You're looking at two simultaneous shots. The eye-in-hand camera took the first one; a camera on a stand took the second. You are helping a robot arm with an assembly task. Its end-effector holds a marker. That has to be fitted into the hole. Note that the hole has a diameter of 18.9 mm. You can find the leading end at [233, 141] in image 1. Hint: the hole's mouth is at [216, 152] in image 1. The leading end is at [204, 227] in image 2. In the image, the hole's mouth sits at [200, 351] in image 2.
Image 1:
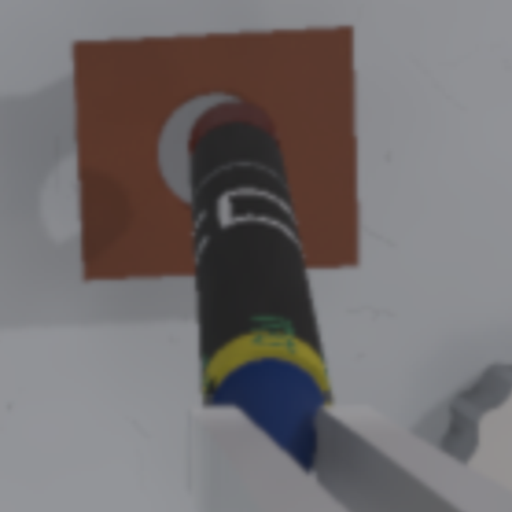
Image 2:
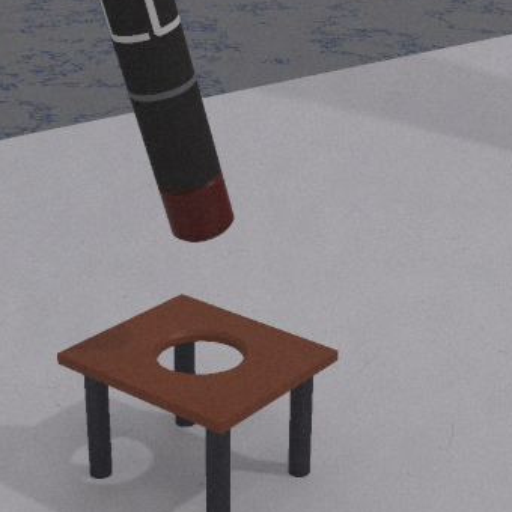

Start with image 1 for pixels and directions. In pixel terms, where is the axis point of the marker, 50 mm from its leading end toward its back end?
[247, 255]
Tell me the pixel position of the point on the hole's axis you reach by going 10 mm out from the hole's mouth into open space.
[223, 154]
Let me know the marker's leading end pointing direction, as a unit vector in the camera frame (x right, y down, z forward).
[0.11, -0.38, 0.92]
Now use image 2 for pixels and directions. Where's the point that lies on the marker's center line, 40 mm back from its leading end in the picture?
[151, 47]
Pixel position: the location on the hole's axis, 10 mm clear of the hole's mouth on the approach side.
[200, 309]
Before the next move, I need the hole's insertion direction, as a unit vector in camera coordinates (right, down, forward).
[-0.04, 0.90, 0.43]
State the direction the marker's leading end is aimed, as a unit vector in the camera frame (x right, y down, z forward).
[0.18, 0.81, 0.56]
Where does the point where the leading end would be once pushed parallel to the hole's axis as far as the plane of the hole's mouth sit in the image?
[205, 346]
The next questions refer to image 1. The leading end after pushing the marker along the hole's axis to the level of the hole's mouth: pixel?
[212, 138]
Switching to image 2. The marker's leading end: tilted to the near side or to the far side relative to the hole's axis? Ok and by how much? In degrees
Far side, 8°
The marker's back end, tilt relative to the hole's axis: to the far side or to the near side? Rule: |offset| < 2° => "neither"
Near side
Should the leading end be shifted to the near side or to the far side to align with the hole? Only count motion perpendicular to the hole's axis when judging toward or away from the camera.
Near side
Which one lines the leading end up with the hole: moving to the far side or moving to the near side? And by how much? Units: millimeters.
Near side, 2 mm
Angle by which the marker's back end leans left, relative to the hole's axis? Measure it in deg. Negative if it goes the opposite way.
14
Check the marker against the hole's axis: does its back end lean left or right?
Left
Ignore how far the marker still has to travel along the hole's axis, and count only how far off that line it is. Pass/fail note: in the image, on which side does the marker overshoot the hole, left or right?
Right
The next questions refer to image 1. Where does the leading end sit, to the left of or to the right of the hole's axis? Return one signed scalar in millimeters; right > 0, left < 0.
-1
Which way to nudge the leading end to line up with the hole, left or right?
Right
